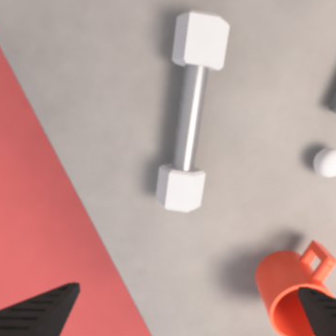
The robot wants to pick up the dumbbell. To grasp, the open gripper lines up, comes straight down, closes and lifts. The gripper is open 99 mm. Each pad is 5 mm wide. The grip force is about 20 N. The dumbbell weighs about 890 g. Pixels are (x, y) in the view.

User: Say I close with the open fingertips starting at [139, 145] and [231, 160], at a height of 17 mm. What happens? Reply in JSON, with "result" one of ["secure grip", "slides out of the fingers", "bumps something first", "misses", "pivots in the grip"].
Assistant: {"result": "pivots in the grip"}
